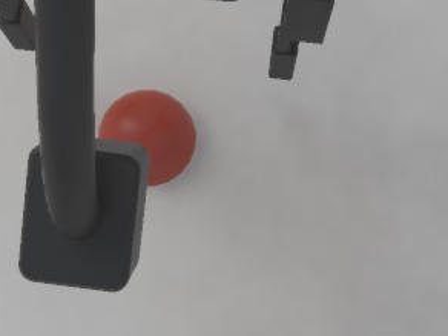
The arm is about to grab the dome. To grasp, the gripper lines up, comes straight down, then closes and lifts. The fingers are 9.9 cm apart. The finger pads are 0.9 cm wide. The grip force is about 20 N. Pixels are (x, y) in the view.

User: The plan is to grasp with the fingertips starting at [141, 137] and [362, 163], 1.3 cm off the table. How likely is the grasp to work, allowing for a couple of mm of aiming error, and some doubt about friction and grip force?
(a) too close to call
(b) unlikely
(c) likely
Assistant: b
